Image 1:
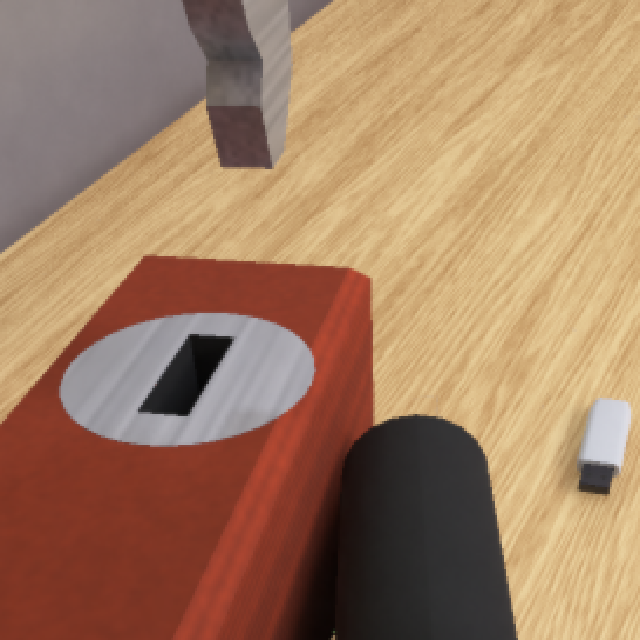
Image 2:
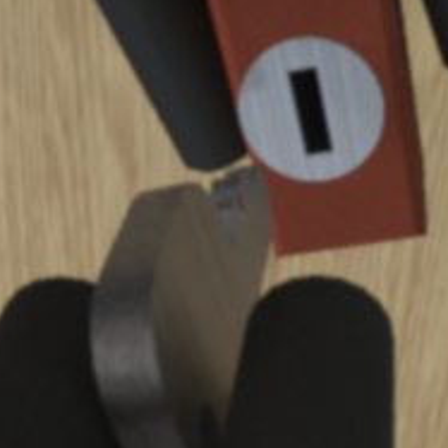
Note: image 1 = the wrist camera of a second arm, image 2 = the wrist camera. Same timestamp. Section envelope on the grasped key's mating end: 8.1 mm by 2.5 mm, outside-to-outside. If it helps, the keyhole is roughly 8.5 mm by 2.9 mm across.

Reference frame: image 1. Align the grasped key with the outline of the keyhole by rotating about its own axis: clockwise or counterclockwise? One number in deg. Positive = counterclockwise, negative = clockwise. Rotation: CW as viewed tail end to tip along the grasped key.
-2
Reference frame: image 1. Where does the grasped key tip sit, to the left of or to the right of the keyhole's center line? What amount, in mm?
5 mm right
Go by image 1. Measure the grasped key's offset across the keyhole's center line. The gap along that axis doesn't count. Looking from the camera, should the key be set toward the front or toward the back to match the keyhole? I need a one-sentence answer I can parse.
It should be set toward the back.
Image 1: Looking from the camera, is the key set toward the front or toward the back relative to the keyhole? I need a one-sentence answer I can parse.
It is set toward the front.
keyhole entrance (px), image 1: (188, 373)
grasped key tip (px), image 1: (253, 159)
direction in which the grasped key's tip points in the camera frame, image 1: [0.03, 0.74, 0.67]
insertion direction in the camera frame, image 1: [0.03, 0.74, 0.67]
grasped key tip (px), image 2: (250, 178)
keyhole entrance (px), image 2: (311, 112)
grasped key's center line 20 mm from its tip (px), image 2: (219, 299)
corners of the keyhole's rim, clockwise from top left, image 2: (287, 71), (316, 66), (333, 151), (305, 156)
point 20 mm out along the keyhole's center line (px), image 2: (294, 208)
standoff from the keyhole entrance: 12 mm
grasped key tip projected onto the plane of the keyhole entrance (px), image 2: (264, 125)
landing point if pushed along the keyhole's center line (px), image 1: (274, 375)
